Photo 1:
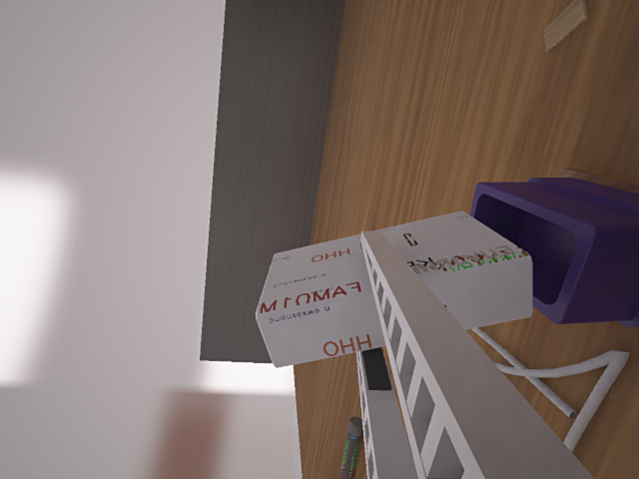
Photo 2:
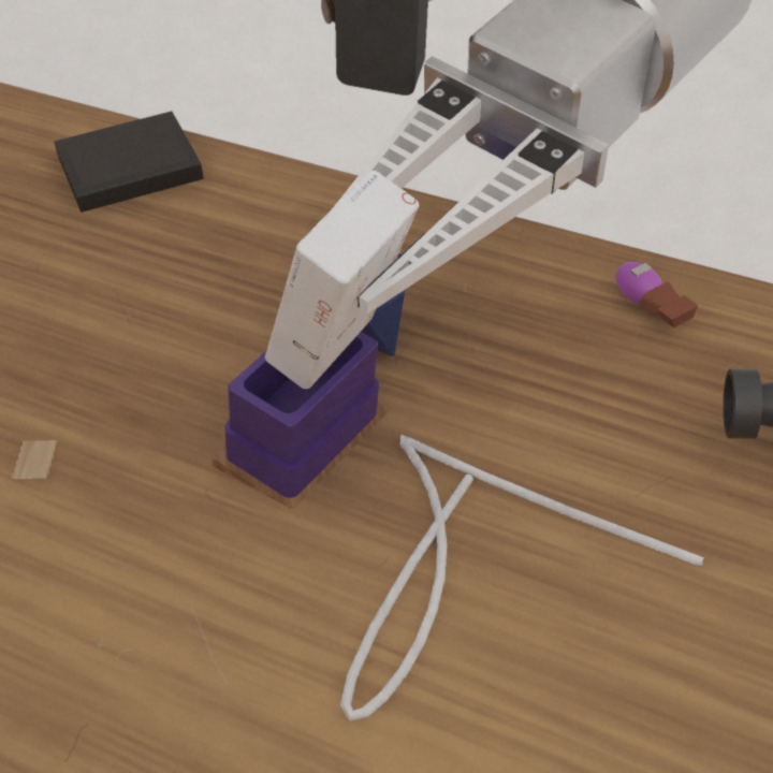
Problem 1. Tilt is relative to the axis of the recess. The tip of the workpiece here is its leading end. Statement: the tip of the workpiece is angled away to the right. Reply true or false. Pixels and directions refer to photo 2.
false
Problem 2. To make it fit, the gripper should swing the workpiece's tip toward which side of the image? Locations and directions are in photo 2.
Right
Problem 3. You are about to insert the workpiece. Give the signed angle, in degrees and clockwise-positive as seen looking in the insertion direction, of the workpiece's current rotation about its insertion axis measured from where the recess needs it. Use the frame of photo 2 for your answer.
-2°
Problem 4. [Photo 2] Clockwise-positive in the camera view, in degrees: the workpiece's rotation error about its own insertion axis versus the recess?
-2°
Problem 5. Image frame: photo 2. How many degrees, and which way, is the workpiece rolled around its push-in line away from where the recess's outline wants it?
2° counterclockwise.
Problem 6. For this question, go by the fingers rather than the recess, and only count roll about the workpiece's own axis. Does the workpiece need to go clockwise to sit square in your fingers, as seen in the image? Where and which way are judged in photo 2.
Yes
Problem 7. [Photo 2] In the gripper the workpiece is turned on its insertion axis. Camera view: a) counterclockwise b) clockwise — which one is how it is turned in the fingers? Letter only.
a
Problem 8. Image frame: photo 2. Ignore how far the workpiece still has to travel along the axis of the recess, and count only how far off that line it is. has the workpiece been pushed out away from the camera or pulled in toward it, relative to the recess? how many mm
pushed out away from the camera, 4 mm
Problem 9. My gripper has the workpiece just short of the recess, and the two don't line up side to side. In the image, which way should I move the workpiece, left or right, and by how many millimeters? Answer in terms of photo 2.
Left, 6 mm
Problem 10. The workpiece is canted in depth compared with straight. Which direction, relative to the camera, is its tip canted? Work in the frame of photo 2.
Away from the camera
